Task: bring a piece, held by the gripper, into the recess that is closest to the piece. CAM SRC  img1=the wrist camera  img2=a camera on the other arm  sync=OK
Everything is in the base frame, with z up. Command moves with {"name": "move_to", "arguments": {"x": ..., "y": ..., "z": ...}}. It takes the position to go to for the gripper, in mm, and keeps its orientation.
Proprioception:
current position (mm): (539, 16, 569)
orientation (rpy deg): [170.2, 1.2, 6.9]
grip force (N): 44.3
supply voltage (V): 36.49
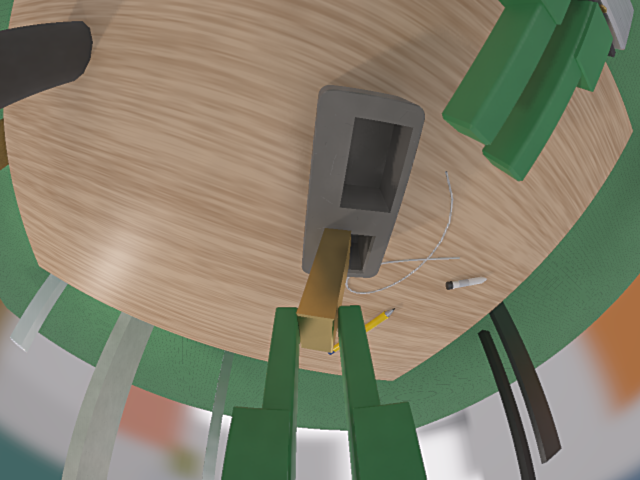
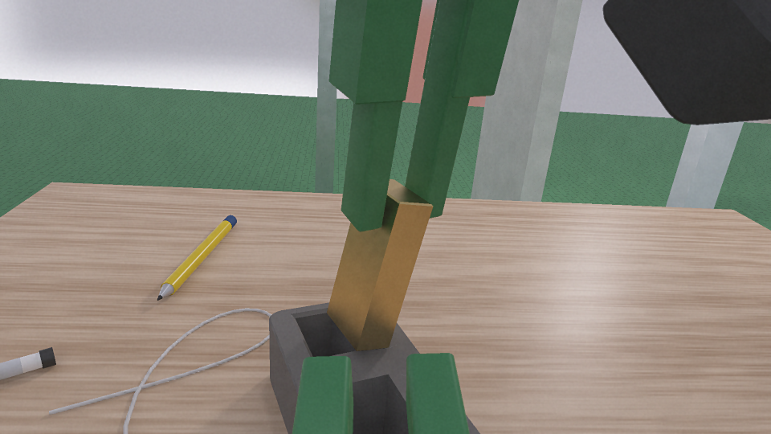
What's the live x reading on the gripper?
539 mm

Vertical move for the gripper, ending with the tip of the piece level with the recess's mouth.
{"name": "move_to", "arguments": {"x": 539, "y": 16, "z": 567}}

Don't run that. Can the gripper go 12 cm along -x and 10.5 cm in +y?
{"name": "move_to", "arguments": {"x": 419, "y": 121, "z": 569}}
